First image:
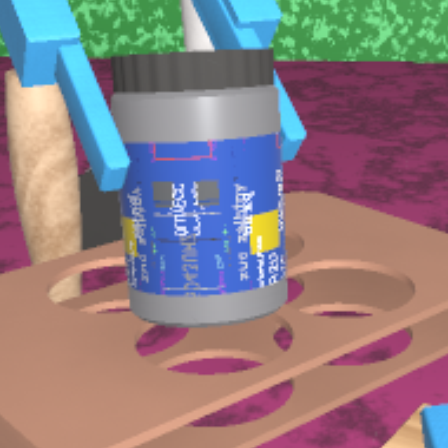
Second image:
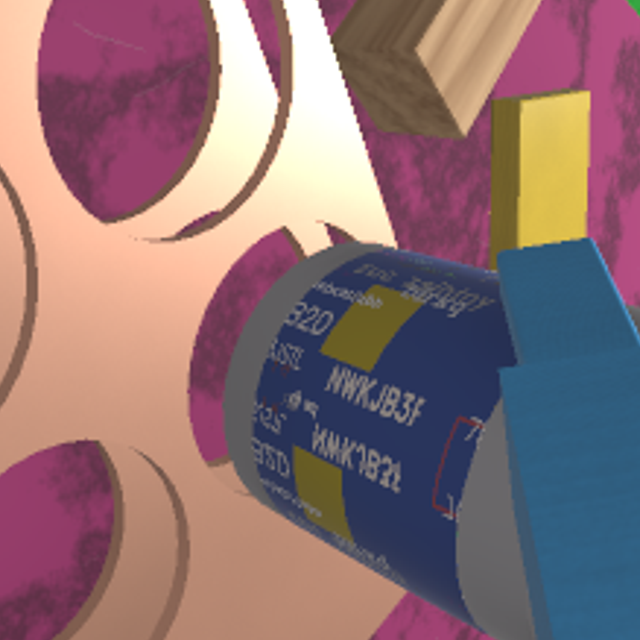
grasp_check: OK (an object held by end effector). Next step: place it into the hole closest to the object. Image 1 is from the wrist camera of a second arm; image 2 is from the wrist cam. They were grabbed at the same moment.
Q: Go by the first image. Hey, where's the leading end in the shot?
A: [209, 306]

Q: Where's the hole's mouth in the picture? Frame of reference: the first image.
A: [214, 335]

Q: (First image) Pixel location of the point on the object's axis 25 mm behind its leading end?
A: [204, 240]

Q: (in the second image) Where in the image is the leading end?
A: [338, 381]

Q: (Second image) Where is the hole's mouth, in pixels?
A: [296, 362]

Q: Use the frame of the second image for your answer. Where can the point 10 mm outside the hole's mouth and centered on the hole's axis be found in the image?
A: [331, 373]

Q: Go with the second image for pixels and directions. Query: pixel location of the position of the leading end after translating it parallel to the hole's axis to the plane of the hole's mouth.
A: [294, 368]

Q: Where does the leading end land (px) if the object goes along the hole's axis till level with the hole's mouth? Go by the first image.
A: [210, 335]

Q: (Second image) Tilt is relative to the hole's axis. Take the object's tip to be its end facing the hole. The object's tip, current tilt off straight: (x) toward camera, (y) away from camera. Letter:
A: y

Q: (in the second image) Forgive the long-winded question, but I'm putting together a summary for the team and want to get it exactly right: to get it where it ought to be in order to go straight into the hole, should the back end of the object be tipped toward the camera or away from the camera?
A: Away

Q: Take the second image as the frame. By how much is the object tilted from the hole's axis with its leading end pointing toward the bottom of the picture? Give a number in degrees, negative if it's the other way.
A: -3.6
